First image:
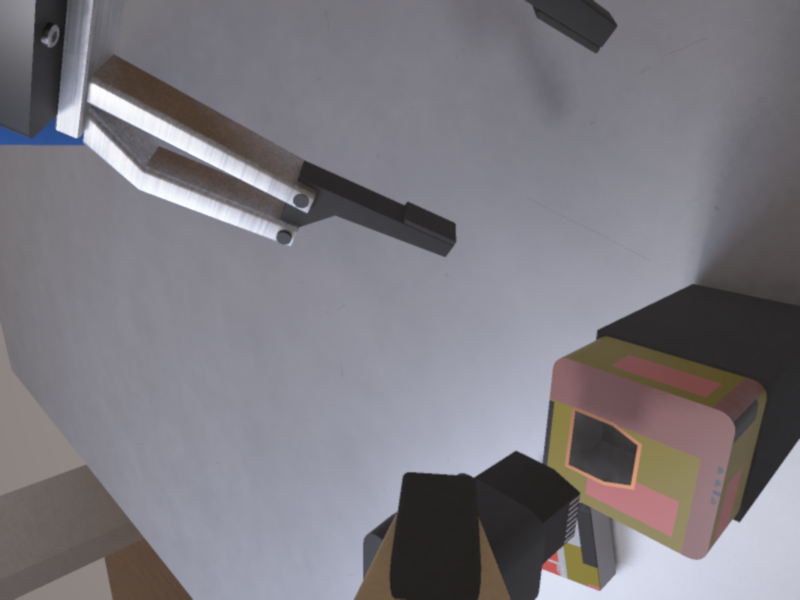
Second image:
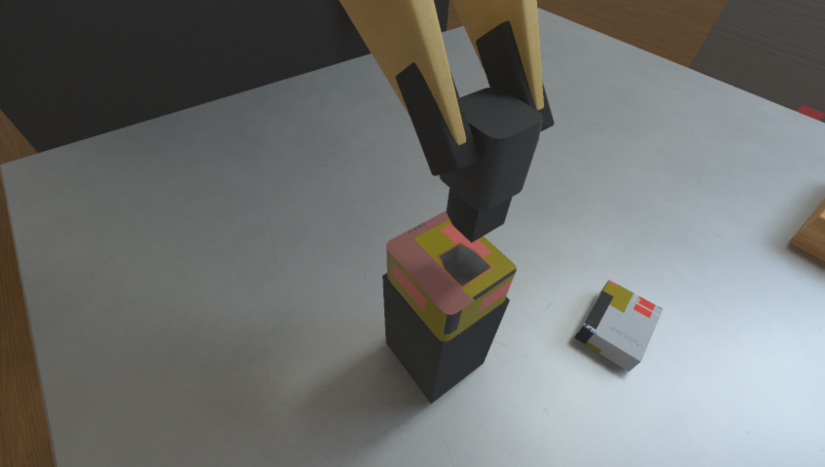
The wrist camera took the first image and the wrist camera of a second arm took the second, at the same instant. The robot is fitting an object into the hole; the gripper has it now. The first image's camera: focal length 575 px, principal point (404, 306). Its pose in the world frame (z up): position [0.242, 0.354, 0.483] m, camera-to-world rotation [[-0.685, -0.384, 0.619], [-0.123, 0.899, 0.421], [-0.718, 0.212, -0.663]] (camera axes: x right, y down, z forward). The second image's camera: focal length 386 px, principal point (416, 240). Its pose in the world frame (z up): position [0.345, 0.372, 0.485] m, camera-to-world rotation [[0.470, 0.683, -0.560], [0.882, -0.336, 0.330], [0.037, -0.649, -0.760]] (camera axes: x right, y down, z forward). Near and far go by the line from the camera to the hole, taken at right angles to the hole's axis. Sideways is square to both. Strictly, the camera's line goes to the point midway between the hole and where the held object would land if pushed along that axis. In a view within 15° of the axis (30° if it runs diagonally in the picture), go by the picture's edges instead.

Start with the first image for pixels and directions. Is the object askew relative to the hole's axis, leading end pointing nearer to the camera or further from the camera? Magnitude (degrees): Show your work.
If it were straight, the object would be seen about 45° from end-on
It's seen about 45° from end-on
Its back end leans 45 - 45 = 0°
=> 0°
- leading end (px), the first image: (544, 495)
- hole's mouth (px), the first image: (601, 451)
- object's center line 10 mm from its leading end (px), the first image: (514, 518)
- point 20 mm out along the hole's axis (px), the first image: (553, 489)
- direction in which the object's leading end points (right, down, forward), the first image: [0.72, -0.21, 0.66]
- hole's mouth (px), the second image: (463, 263)
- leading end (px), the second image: (472, 219)
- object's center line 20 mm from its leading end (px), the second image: (482, 170)
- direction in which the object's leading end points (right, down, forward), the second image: [-0.04, 0.65, 0.76]
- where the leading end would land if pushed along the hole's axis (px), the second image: (463, 263)
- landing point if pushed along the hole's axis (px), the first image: (601, 451)
